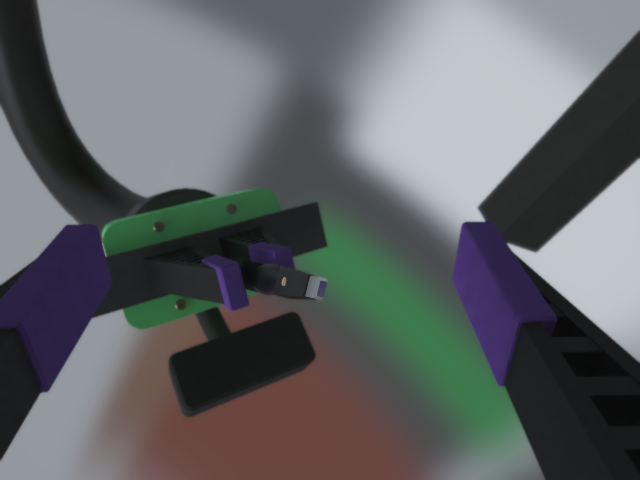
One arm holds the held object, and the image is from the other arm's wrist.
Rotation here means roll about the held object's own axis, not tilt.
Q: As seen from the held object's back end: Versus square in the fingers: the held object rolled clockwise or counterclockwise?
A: Counterclockwise
